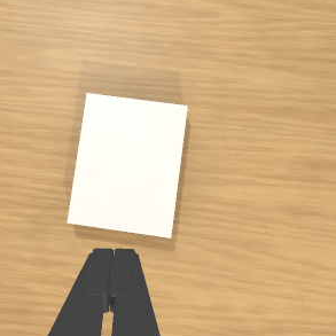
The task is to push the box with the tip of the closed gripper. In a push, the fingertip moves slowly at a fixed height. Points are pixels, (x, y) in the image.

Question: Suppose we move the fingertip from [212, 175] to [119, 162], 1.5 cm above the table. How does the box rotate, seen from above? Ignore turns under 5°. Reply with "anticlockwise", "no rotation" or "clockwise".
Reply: no rotation

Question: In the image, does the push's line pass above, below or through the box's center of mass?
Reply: Through it
